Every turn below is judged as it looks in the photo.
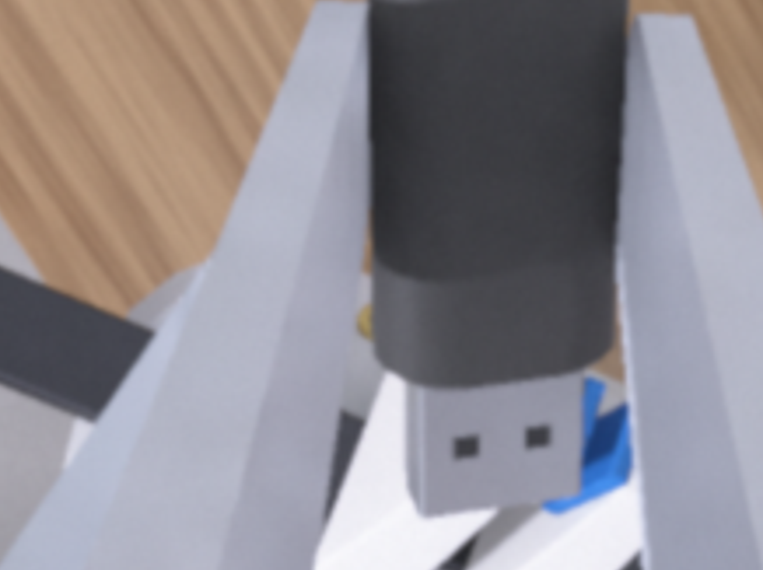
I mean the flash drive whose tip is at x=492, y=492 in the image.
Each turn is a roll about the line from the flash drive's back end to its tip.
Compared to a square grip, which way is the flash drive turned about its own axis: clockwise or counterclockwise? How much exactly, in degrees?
Counterclockwise, 17.5°
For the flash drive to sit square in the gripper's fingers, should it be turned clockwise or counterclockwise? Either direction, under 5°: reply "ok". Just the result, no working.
Clockwise
